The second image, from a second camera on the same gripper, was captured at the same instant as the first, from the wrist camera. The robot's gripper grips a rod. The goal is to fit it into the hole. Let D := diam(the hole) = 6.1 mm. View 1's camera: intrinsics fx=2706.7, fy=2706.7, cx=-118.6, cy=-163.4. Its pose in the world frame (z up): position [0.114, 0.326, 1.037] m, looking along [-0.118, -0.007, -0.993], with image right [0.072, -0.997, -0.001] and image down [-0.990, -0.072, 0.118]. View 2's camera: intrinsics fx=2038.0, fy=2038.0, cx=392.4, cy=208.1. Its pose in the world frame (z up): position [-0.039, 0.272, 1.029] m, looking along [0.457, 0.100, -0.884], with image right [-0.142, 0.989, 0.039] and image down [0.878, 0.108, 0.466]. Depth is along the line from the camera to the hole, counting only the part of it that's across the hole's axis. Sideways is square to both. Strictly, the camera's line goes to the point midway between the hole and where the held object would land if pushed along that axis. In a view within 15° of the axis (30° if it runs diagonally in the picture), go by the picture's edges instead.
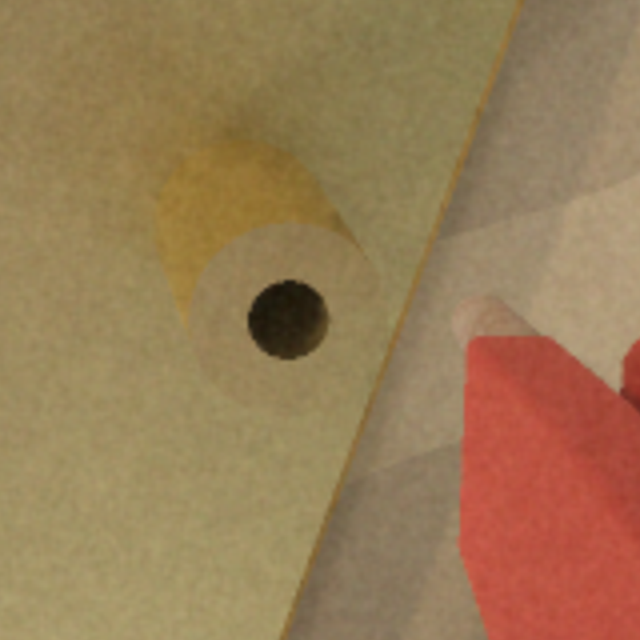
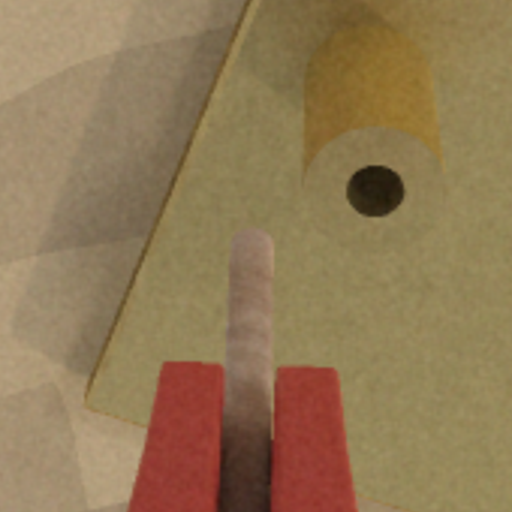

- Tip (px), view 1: [481, 323]
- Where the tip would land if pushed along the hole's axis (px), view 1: [457, 290]
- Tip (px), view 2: [252, 244]

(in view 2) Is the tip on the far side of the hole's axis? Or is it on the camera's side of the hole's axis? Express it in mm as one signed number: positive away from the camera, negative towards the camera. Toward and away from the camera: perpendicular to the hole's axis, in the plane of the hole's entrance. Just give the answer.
2

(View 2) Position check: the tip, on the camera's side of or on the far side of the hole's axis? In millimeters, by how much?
Far side, 2 mm
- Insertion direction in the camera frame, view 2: [-0.04, -0.47, 0.88]
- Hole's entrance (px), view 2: [375, 191]

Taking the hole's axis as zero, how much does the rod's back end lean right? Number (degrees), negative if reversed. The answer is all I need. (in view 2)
0
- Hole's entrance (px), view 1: [288, 320]
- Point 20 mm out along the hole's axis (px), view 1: [332, 407]
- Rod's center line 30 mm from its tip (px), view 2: [246, 437]

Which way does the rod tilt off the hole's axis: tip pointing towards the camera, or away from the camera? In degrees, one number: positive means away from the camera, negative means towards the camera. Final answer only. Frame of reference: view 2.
-6

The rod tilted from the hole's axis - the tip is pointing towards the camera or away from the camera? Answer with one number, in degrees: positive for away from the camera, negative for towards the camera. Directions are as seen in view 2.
-6
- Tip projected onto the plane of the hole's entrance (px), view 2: [253, 205]
